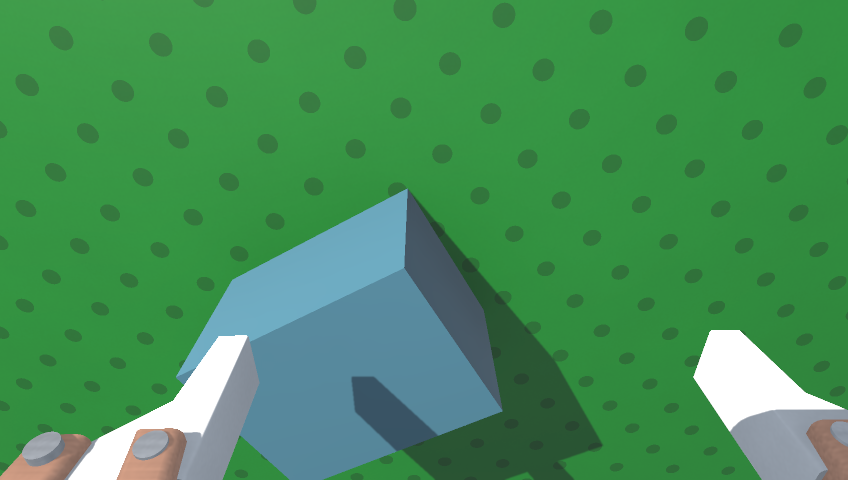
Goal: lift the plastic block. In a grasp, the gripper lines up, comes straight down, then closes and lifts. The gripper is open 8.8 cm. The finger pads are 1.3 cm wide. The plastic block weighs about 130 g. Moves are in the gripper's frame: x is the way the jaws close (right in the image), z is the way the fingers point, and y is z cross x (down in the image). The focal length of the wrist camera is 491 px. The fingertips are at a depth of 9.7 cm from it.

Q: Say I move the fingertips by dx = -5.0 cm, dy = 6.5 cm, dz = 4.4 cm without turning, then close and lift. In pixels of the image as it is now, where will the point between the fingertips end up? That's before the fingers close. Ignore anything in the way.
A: (308, 412)

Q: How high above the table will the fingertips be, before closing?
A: 1.7 cm

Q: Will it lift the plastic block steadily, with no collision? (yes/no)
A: no
